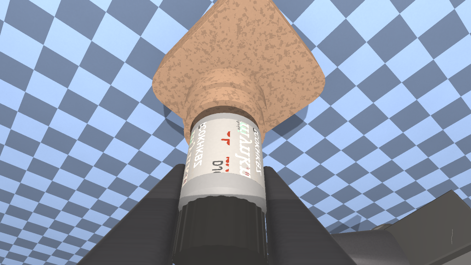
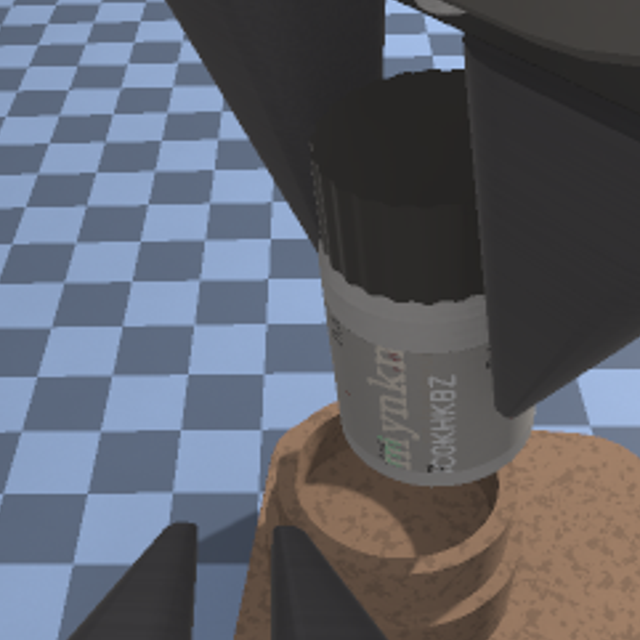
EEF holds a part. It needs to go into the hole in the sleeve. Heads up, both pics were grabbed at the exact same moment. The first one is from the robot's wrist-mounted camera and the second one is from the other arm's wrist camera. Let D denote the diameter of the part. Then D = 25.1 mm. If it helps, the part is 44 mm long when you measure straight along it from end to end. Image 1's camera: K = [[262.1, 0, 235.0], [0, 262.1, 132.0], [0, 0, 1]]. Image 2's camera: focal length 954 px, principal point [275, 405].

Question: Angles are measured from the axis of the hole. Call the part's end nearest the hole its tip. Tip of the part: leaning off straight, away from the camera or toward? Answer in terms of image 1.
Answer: Toward
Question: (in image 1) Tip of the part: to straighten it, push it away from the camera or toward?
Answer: Away
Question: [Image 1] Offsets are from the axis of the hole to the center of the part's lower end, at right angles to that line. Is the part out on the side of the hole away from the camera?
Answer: No
